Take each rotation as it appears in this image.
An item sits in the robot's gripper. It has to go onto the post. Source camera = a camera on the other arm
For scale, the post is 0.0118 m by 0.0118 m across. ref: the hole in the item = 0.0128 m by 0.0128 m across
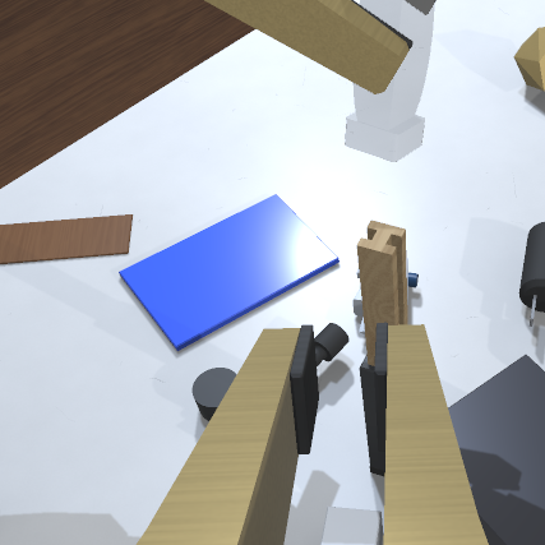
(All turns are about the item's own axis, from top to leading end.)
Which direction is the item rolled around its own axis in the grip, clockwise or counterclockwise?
clockwise
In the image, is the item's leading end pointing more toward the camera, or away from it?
away
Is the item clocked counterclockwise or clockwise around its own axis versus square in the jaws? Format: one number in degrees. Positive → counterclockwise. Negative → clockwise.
-11
